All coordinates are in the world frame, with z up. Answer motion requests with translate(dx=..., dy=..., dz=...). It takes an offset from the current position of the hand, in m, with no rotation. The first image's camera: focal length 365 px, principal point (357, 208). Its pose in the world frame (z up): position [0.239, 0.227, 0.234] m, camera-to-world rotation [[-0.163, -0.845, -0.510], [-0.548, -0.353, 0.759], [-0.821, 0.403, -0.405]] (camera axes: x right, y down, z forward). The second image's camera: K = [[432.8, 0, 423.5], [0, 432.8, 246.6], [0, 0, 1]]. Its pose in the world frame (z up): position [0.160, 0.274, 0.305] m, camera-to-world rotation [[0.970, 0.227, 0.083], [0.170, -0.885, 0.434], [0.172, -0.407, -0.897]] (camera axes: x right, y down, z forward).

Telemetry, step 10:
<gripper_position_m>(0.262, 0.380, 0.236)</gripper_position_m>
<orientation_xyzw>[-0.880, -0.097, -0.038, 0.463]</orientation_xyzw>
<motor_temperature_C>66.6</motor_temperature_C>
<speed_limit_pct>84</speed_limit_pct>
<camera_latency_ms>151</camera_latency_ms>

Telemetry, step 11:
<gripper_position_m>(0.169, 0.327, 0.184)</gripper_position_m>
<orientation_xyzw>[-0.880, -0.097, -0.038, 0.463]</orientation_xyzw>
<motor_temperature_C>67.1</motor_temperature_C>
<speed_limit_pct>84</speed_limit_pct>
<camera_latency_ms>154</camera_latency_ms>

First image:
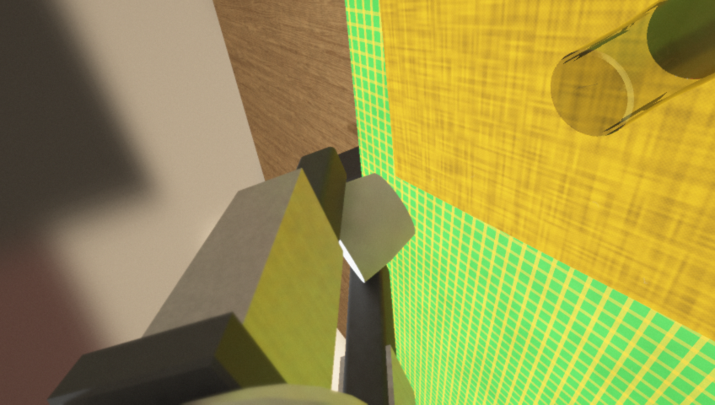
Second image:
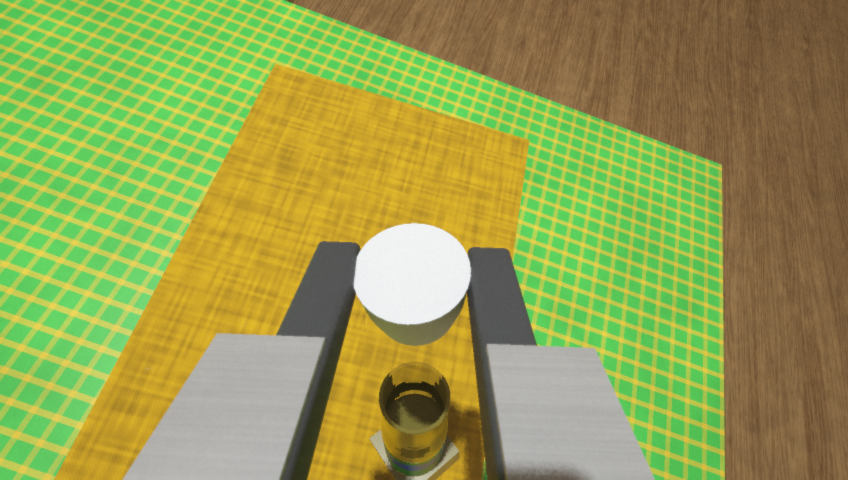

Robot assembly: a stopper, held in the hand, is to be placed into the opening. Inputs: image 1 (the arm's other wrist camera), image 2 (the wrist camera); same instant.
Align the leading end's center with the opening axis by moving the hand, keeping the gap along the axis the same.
translate(dx=0.000, dy=-0.001, dz=0.000)

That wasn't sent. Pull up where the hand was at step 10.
(0.262, 0.380, 0.236)
